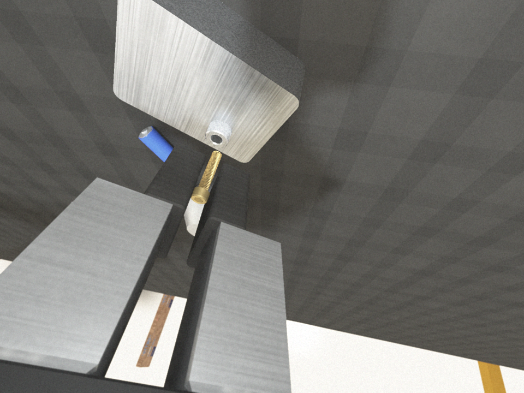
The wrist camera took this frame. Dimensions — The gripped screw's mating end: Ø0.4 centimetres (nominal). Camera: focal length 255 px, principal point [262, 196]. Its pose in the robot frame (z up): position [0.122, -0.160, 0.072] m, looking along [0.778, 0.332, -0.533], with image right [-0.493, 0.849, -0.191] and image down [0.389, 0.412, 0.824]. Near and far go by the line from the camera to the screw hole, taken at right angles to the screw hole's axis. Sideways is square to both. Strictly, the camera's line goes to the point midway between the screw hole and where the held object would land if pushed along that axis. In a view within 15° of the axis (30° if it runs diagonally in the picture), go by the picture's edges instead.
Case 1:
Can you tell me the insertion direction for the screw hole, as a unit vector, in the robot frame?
[0.00, 0.00, -1.00]
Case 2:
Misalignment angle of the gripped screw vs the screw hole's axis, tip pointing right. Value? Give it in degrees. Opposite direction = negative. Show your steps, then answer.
Tip at [217, 154]
20 mm back along its center line: [201, 193]
If it were straight, that would be at [201, 193]
The difference has a component of 0.7 px left
At about 2.77 px/mm, that's 0.7 / 2.77 = 0.3 mm
Its rear end leans asin(0.3 / 20) = 1° that way, so its tip points right
Answer: 1
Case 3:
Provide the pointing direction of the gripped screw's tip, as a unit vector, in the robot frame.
[0.00, 0.01, -1.00]
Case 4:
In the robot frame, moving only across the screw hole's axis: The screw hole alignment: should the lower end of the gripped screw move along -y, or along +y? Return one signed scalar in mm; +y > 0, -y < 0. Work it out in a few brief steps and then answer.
Move right ≈ -2.5 mm, along [-0.12, 0.99, 0.00]
Move farther from the camera ≈ 0.0 mm, along [0.99, 0.12, 0.00]
y: -2.5 × 0.99 + 0.0 × 0.12 = -2.5 mm
Answer: -2.5
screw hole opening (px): [216, 139]
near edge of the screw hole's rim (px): [217, 136]
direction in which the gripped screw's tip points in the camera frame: [0.20, -0.82, 0.54]
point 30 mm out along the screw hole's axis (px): [192, 198]
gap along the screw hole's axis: 6.8 mm
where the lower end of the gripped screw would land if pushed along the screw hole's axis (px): [221, 142]
